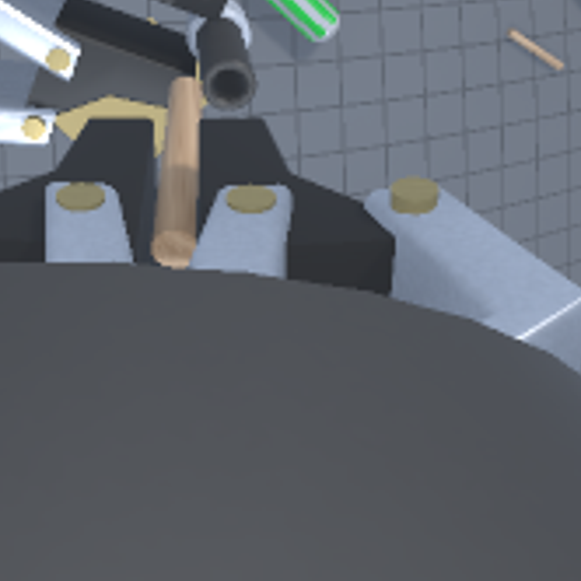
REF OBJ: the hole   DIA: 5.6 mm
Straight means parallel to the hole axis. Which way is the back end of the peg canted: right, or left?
It's canted left.

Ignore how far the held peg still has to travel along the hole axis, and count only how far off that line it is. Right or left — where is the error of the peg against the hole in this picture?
Left

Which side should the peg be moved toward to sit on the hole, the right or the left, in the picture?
right

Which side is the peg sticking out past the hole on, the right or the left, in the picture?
left
